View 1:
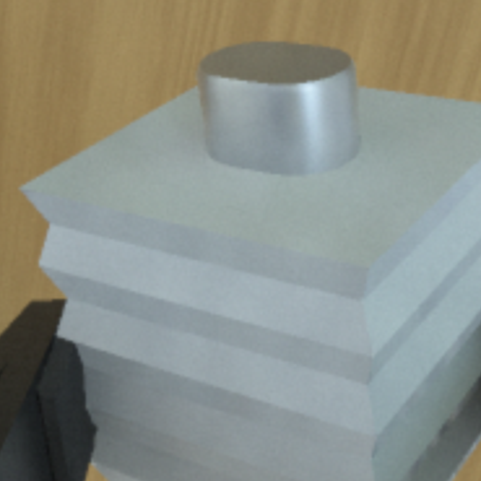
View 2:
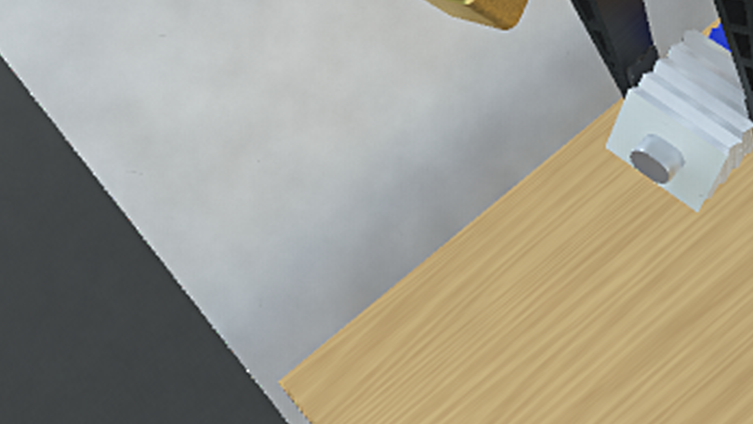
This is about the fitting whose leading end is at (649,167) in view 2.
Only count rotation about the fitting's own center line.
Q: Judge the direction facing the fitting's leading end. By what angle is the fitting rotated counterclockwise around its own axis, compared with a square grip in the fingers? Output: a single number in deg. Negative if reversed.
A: -31

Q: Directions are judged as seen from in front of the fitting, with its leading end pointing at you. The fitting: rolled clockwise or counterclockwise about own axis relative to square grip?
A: clockwise

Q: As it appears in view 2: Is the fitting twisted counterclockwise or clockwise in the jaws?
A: clockwise

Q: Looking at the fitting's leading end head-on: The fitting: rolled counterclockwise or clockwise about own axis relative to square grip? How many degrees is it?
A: 31° clockwise
